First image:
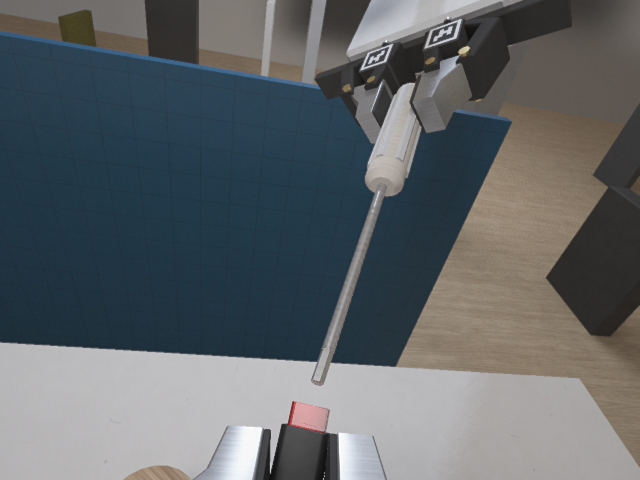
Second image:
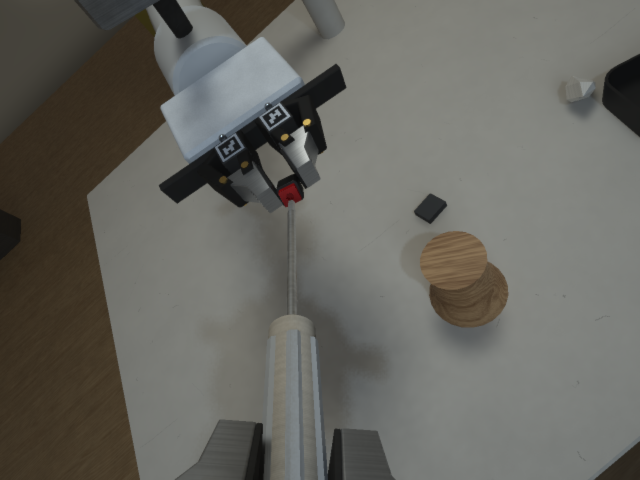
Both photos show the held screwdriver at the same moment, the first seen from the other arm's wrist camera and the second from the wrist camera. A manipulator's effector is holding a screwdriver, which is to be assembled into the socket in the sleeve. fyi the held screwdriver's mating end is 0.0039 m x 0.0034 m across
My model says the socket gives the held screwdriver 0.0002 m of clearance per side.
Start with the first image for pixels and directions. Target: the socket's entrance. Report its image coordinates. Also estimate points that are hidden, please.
(311, 405)

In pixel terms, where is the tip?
(316, 383)

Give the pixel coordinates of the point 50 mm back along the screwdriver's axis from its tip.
(361, 248)

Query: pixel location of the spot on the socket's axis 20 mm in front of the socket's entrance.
(326, 332)

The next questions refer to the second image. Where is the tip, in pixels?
(291, 202)

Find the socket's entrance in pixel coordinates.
(289, 196)

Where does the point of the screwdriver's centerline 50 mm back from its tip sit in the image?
(291, 263)

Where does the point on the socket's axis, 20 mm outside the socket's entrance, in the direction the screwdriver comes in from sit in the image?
(289, 206)

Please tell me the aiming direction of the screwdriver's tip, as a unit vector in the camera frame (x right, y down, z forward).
[-0.06, -0.59, 0.81]

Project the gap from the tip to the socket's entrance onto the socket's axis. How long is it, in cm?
0.58 cm

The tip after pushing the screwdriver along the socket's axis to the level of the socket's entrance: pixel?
(291, 199)

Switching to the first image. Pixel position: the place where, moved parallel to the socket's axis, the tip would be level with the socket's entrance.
(312, 405)

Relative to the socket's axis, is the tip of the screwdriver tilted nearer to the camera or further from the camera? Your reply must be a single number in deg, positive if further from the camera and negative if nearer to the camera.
-13.1

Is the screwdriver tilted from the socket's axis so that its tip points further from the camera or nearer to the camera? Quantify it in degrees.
nearer, 13.1°

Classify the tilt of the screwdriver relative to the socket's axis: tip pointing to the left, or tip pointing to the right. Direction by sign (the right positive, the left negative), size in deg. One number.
-7.3

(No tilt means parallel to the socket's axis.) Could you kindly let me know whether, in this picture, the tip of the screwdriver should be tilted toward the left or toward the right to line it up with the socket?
The tip should be tilted toward the right.

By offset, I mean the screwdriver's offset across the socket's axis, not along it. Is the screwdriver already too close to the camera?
No

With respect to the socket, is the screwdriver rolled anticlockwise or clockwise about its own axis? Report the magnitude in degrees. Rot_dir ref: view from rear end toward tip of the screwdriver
Unclear from this view: probably between 26.0° clockwise and 6.0° anticlockwise. I'd look again from closer, or from another side.

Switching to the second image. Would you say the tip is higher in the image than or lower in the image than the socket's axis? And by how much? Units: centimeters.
lower, 0.18 cm

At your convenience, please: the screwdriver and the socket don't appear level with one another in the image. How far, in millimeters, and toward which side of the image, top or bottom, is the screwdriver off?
Toward the bottom, 1.8 mm
